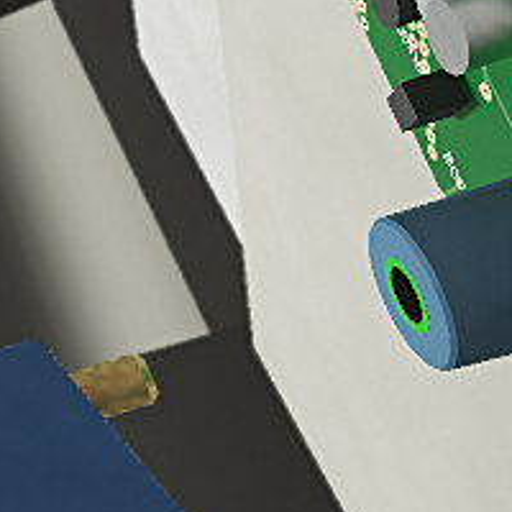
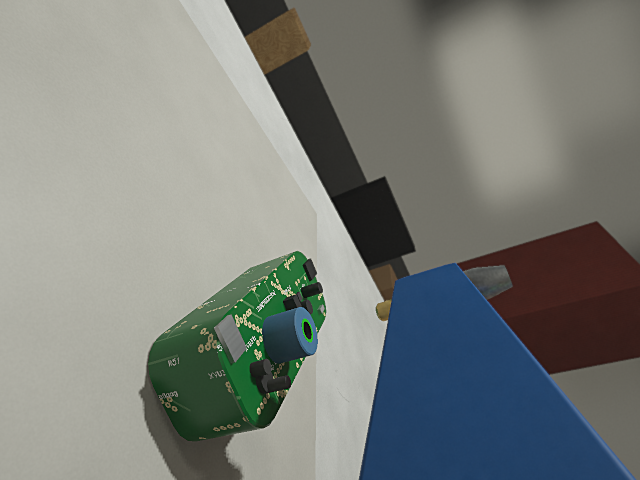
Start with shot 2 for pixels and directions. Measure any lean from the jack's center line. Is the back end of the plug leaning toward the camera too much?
Yes

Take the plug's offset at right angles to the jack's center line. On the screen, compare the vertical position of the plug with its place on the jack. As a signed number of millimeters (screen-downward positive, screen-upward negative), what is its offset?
+0.7 mm

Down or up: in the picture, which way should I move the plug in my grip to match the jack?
up

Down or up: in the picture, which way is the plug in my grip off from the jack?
down
